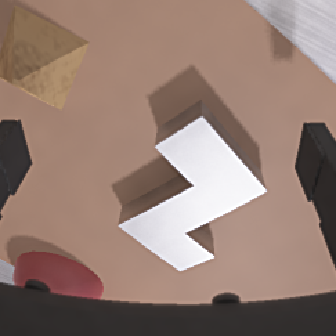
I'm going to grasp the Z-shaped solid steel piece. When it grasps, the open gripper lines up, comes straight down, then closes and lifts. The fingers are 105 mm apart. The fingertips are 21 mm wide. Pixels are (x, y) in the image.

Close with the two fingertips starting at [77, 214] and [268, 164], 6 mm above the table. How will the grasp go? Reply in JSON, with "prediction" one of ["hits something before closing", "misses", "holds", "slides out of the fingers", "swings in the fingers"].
{"prediction": "holds"}
